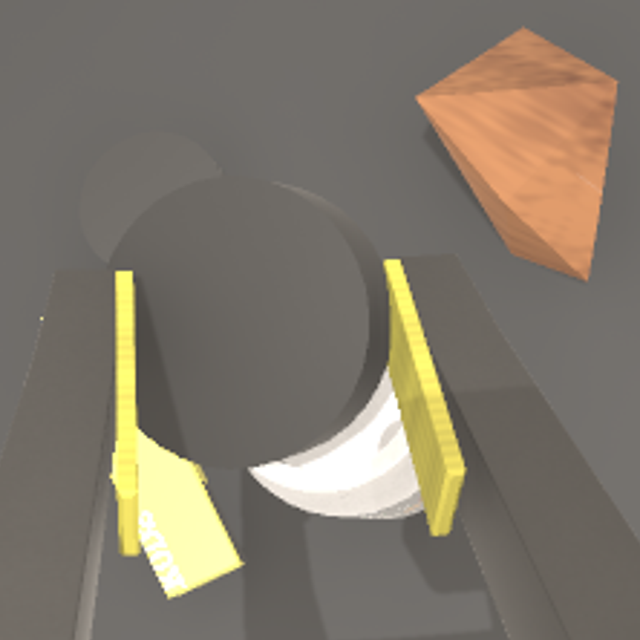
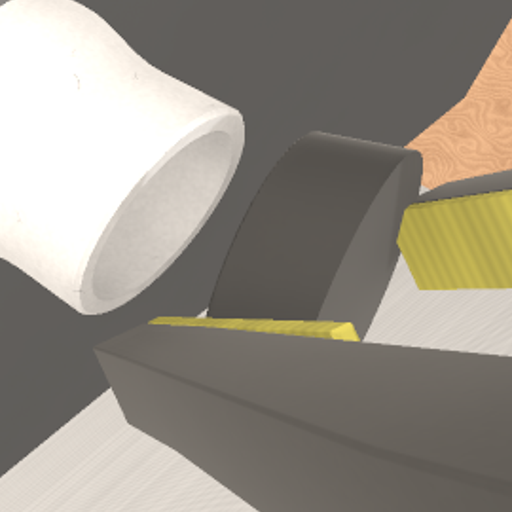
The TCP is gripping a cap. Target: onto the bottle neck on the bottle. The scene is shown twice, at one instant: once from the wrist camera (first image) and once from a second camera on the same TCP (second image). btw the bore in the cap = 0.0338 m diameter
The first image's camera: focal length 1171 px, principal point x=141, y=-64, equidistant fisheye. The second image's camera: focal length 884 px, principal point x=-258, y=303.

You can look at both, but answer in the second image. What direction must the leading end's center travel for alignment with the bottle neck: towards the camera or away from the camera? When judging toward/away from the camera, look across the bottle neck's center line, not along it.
Towards

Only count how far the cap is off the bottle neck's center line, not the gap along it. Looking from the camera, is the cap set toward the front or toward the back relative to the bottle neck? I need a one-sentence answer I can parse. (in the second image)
It is set toward the back.

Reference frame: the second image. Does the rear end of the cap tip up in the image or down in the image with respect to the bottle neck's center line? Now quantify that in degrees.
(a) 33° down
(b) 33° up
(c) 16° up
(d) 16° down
c

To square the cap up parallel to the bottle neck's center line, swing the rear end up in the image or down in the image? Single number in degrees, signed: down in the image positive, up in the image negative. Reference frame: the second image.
16
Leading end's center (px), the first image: x=259, y=321
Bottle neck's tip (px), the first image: x=322, y=379
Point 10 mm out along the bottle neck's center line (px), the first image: x=312, y=370
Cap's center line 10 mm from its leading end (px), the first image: x=229, y=322
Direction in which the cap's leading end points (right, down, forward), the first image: [0.47, 0.28, 0.84]
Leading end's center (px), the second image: x=263, y=270
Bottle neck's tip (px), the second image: x=162, y=220
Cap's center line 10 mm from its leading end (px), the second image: x=347, y=294
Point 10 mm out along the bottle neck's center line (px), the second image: x=229, y=261
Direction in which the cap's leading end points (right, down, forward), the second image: [-0.68, -0.33, 0.65]
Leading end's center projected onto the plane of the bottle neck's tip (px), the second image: x=187, y=224
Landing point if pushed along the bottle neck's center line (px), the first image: x=274, y=335

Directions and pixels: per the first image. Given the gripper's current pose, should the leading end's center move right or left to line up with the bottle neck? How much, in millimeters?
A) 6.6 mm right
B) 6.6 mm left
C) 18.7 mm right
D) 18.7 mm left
A

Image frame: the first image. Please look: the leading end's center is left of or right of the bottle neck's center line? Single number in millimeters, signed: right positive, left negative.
-6.6
